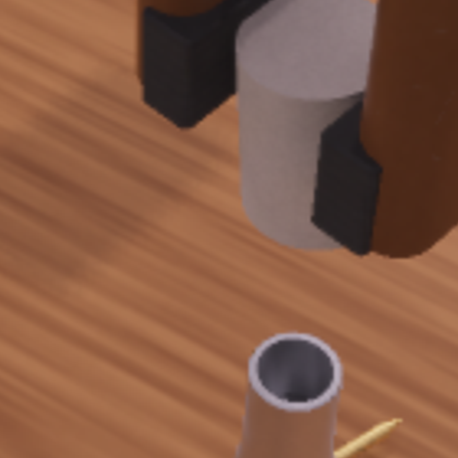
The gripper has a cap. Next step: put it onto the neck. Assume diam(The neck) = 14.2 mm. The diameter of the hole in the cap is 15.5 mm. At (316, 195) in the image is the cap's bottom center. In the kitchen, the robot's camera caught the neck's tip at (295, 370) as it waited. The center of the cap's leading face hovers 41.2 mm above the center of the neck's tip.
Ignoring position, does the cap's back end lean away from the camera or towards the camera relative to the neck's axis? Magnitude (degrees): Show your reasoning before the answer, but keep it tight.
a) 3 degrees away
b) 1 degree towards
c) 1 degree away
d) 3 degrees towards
Bottom at (316, 195)
20 mm back along its center line: (317, 90)
If it were straight, that would be at (327, 97)
The difference has a component of 6.2 px away from the camera
At about 5.79 px/mm, that's 6.2 / 5.79 = 1.1 mm
Its back end leans asin(1.1 / 20) = 3° that way, so its bottom points towards the camera
Final answer: a

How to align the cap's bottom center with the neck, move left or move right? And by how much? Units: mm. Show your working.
Bottom at (316, 195), neck at (295, 370)
Gap along the axis ≈ 41.2 mm
Pushed straight on, it lands at (298, 366)
Its miss has a component of 2.1 px right
Scale that way ≈ 6.71 px/mm
Offset = 2.1 / 6.71 = 0.3 mm
Final answer: 0.3 mm left

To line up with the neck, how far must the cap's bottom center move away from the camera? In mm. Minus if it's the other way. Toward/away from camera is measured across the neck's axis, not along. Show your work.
Bottom at (316, 195), neck at (295, 370)
Gap along the axis ≈ 41.2 mm
Pushed straight on, it lands at (298, 366)
Its miss has a component of 4.1 px away from the camera
Scale that way ≈ 5.51 px/mm
Offset = 4.1 / 5.51 = 0.7 mm
Final answer: -0.7

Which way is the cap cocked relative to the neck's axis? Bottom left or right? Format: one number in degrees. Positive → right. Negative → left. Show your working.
Bottom at (316, 195)
20 mm back along its center line: (317, 90)
If it were straight, that would be at (327, 97)
The difference has a component of 11.3 px left
At about 7.9 px/mm, that's 11.3 / 7.9 = 1.4 mm
Its back end leans asin(1.4 / 20) = 4° that way, so its bottom points right
Final answer: 4

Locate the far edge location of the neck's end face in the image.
(299, 331)

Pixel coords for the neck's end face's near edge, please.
(291, 409)
